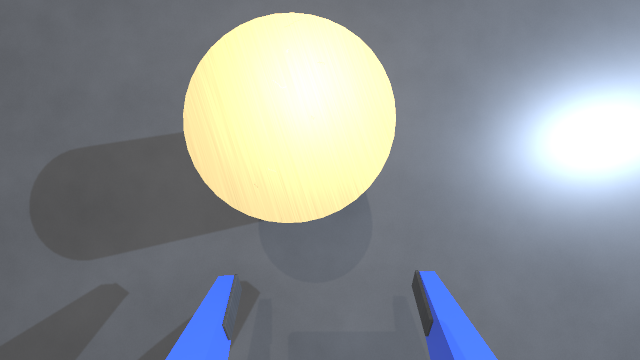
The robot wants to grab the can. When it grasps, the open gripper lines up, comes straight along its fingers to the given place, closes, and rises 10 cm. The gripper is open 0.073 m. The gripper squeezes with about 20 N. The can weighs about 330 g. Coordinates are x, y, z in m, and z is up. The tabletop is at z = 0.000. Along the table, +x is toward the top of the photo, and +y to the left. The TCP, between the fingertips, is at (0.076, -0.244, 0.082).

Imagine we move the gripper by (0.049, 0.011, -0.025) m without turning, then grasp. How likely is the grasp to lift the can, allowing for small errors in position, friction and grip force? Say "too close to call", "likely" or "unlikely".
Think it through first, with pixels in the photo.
Open fingertips: (231, 171) and (375, 167)
Their height above the table: 0.057 m
Way in: clear.
The fingers overlap it by 0.040 m from their tips.
Width at the pads: 0.063 m
Once gripped, the pads press on it about 10° from head-on.
Weight: about 330 g
Center of mass: (302, 147)
The pads can hold that.
Answer: likely
